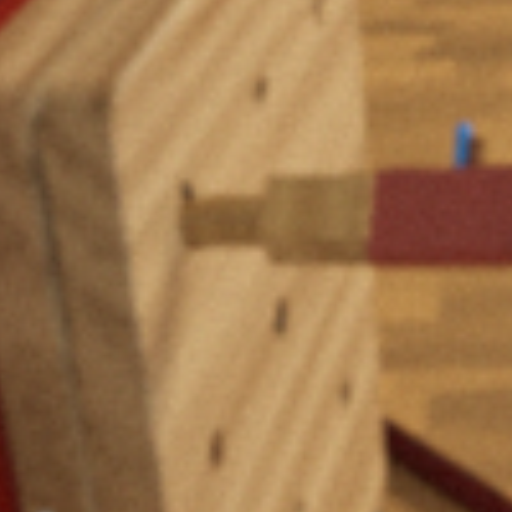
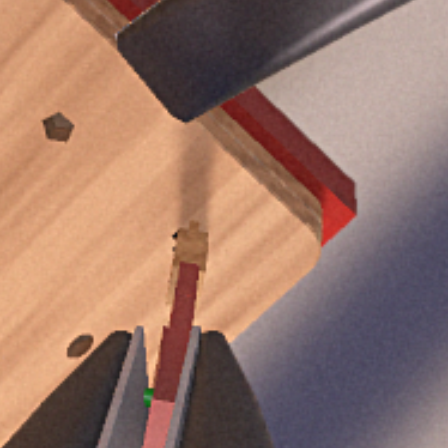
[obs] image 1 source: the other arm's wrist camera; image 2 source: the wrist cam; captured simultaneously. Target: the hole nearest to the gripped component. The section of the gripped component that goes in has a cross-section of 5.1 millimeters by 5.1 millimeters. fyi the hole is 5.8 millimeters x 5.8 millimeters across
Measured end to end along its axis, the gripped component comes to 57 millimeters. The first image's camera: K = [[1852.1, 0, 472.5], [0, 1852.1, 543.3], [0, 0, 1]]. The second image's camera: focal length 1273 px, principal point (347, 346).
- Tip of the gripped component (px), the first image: (185, 223)
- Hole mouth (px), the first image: (187, 207)
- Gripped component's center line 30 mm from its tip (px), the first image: (488, 216)
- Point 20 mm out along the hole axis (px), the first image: (386, 219)
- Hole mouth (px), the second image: (188, 243)
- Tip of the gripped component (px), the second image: (192, 234)
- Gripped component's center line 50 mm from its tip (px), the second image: (169, 402)
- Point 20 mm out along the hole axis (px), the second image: (174, 294)
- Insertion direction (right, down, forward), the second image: [0.00, -0.47, 0.88]
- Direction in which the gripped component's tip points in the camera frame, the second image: [-0.04, -0.53, 0.85]
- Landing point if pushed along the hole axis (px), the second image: (192, 233)
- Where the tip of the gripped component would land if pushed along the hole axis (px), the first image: (182, 222)

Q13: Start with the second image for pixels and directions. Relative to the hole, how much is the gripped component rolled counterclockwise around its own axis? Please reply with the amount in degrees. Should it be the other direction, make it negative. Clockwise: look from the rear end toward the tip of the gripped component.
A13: 32

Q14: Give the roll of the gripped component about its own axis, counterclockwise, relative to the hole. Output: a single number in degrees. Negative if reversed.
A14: 32

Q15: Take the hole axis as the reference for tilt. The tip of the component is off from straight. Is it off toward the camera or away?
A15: toward

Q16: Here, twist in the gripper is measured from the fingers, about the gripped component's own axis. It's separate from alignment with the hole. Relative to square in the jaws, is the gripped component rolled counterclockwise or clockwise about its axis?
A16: Clockwise

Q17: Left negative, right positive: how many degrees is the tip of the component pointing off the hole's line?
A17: -3°

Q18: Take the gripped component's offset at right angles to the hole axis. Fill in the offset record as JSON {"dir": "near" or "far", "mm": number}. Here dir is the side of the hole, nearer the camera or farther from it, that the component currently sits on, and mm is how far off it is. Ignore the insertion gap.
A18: {"dir": "near", "mm": 2.0}

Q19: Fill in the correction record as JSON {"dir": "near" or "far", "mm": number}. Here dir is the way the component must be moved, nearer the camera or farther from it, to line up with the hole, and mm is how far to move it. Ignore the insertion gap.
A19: {"dir": "far", "mm": 2.0}
